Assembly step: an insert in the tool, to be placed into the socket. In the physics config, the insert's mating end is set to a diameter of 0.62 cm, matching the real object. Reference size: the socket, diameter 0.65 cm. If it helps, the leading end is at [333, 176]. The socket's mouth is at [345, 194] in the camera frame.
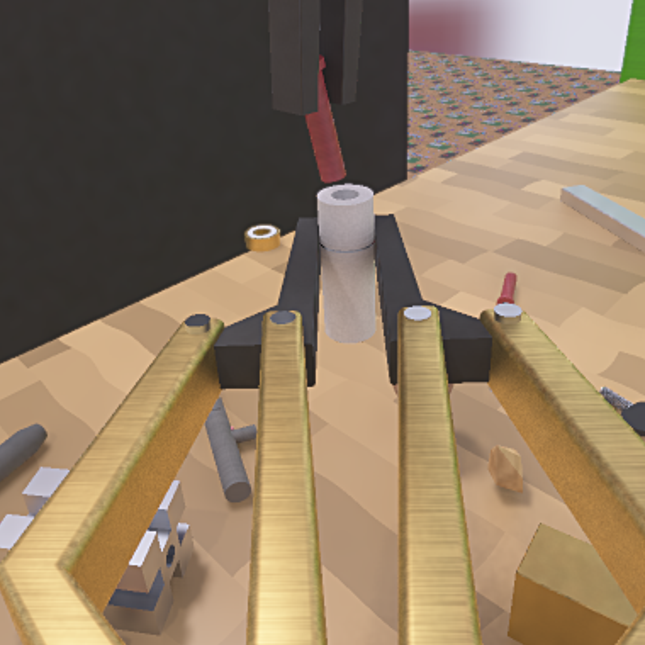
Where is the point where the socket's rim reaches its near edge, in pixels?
[345, 199]
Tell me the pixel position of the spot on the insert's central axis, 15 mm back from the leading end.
[319, 118]
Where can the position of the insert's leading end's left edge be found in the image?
[321, 179]
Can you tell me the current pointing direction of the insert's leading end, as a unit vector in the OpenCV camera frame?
[0.25, 0.84, 0.48]
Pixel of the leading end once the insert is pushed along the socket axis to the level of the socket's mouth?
[333, 181]
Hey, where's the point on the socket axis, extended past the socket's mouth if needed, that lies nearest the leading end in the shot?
[344, 189]
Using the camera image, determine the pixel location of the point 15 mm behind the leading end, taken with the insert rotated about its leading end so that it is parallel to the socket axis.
[330, 115]
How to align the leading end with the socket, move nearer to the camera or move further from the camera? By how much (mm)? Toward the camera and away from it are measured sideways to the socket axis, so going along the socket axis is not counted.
nearer, 9.0 mm
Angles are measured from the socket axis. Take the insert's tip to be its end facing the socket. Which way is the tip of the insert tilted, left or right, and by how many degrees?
Right, 10.4 degrees
